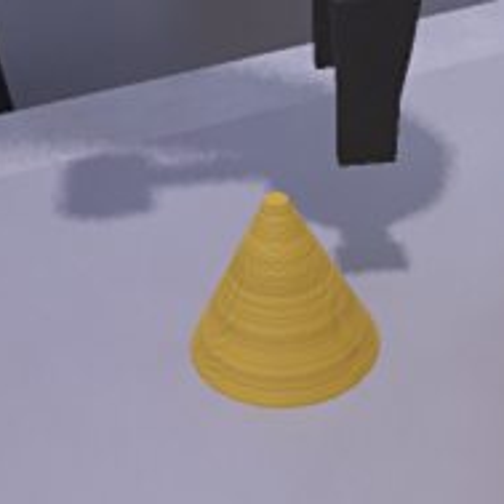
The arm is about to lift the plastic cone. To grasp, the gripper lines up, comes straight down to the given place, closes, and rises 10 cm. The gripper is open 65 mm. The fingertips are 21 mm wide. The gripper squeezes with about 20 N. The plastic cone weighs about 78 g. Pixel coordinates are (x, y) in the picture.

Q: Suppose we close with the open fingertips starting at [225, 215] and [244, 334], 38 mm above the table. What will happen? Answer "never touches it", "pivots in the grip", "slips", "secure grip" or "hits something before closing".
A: slips
